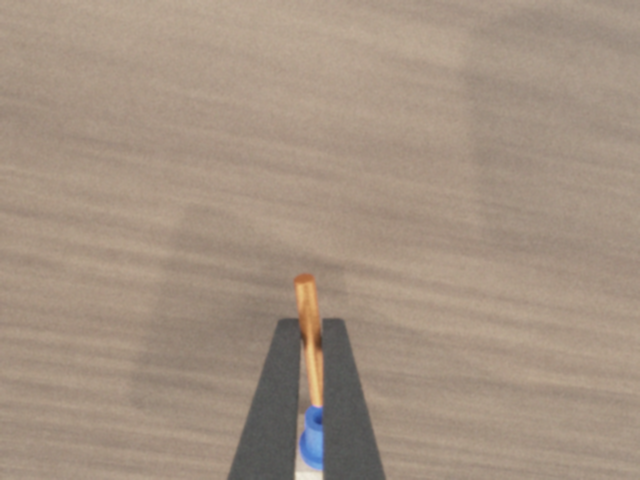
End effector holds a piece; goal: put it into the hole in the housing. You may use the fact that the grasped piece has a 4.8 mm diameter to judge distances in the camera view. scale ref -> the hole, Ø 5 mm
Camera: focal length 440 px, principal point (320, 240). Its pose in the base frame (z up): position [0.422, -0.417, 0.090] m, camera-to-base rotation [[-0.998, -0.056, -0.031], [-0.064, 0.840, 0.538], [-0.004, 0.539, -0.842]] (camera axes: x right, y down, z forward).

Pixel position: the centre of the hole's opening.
(321, 417)
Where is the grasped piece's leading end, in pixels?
(320, 399)
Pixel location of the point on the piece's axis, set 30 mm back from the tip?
(307, 305)
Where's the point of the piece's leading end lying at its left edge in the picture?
(310, 400)
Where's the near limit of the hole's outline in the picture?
(321, 425)
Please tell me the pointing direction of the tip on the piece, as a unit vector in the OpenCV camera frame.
[0.10, 0.88, 0.46]
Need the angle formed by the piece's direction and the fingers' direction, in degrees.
95°
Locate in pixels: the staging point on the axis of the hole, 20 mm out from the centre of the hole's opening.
(320, 368)
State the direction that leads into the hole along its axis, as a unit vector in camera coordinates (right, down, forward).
[0.01, 0.84, 0.54]
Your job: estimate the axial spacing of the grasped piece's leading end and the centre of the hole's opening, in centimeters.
1.23 cm
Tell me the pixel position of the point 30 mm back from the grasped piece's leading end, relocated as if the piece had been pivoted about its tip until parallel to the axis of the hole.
(319, 312)
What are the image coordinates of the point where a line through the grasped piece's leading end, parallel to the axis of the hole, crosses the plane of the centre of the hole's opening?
(320, 428)
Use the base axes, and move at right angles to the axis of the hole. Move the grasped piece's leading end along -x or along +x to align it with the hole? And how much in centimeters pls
-x, 0.02 cm
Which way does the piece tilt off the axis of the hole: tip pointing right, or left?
Right
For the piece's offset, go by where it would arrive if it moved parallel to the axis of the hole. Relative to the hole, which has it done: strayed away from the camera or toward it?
toward
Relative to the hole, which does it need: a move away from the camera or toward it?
away
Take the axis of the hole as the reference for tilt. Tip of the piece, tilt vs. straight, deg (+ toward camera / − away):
5°
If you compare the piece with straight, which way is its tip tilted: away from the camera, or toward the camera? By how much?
Toward the camera, 5 degrees
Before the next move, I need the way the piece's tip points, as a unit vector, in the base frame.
[-0.16, 0.98, 0.09]
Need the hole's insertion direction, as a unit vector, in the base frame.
[-0.07, 1.00, 0.00]
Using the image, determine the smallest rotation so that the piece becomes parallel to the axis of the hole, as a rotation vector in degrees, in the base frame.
[-5, 0, -5]
